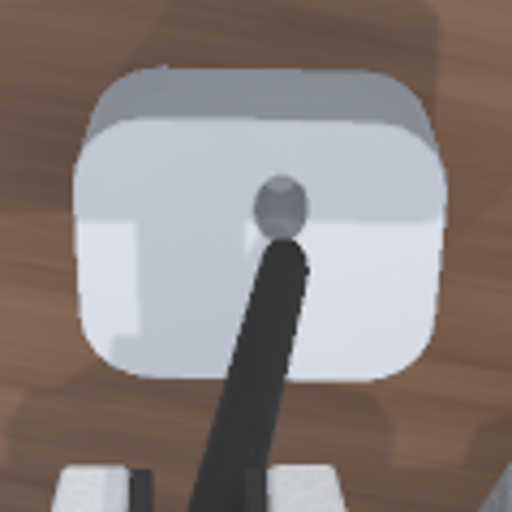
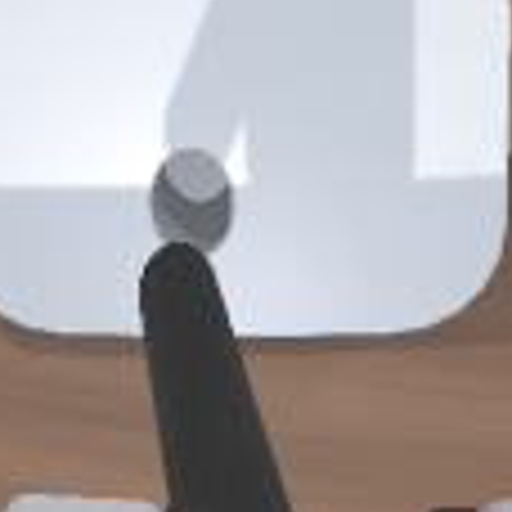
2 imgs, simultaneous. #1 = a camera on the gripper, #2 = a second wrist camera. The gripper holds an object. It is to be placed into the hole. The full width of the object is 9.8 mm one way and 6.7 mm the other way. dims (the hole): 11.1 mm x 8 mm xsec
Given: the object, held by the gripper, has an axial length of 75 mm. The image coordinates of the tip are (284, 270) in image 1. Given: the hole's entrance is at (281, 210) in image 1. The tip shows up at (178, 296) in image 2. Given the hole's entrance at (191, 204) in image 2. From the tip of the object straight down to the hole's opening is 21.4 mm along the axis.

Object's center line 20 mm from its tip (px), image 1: (264, 347)
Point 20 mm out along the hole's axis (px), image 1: (282, 273)
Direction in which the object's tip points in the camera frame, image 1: [0.15, -0.49, 0.86]
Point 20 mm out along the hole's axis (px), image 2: (180, 276)
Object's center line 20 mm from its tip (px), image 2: (202, 399)
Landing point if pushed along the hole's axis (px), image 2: (190, 217)
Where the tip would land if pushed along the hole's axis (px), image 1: (282, 202)
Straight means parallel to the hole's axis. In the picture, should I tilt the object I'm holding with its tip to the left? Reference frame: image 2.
No
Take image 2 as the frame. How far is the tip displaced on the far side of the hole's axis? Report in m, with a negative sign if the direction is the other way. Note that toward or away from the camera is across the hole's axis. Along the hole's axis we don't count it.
0.0013
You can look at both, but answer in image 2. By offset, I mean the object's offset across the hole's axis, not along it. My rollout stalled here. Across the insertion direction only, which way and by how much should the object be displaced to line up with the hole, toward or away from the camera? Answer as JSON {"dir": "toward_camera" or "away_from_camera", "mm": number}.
{"dir": "toward_camera", "mm": 1.3}
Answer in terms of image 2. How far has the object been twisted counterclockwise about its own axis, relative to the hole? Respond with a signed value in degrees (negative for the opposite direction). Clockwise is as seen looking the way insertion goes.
0
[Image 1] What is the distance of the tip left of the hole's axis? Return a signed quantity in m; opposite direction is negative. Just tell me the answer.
-0.0002
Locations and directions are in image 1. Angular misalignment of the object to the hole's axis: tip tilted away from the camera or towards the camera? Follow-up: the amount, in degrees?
0 degrees
